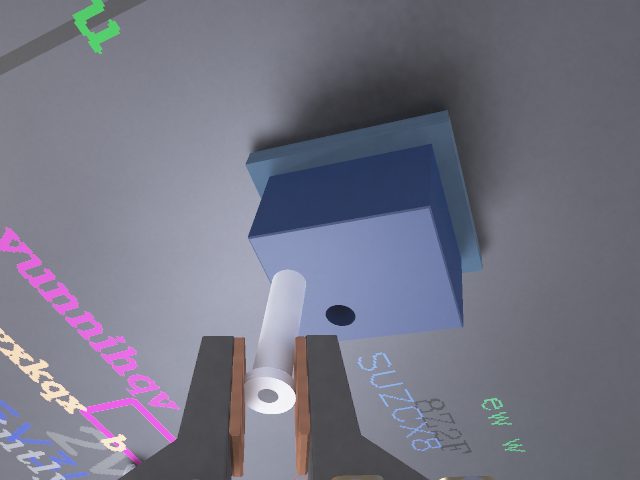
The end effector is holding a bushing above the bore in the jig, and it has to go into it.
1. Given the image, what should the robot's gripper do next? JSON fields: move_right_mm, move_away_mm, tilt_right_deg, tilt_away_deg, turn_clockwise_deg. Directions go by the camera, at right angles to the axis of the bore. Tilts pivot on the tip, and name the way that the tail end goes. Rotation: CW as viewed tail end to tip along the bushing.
{"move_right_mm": 11.6, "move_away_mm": 19.0, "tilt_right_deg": -3, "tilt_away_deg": 4, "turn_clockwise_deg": 0}
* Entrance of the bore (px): (340, 315)
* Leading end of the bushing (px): (289, 282)
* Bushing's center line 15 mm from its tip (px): (278, 339)
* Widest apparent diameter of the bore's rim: 30 px
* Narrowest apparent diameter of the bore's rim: 21 px
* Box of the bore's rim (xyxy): [325, 304, 355, 325]
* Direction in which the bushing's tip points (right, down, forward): [0.08, -0.59, 0.80]
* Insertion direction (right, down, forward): [0.14, -0.64, 0.76]
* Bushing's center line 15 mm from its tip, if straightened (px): (273, 342)
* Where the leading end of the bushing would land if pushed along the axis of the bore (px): (300, 241)
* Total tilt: 5 deg
